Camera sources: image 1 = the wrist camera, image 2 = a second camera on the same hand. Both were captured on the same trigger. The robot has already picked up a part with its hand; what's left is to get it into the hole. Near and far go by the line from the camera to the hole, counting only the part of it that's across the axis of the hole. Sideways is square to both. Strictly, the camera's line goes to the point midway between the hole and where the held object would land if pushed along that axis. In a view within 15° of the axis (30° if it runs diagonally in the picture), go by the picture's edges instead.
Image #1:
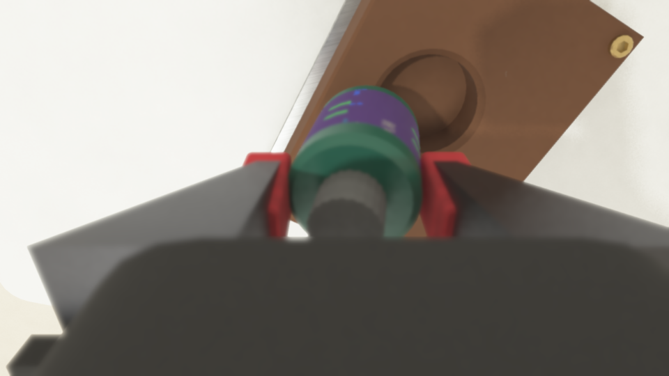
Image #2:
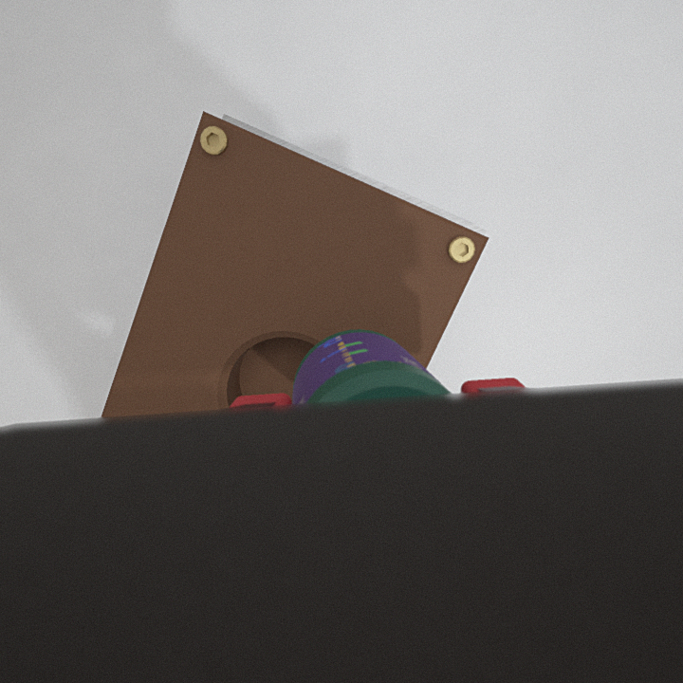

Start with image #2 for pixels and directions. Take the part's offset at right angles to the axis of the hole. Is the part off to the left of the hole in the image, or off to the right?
It's off to the right.
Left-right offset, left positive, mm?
-16.7 mm
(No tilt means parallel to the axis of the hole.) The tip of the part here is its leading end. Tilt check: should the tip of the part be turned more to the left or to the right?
right
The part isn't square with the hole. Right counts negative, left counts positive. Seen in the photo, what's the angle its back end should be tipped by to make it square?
8°
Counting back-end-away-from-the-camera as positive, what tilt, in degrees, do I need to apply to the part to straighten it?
3 degrees
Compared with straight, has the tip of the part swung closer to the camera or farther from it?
farther
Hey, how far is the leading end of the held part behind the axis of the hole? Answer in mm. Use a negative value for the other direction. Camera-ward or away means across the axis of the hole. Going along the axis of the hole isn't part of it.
-11.2
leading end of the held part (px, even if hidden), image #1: [367, 133]
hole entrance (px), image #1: [427, 108]
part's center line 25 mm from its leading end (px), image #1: [358, 170]
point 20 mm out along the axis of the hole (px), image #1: [440, 131]
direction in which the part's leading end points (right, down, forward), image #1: [0.15, -0.47, 0.87]
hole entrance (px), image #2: [284, 397]
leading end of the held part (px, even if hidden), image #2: [355, 389]
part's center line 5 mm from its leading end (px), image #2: [358, 395]
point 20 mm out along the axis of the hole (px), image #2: [270, 426]
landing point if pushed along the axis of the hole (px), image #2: [356, 376]
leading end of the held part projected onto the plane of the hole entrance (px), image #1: [364, 121]
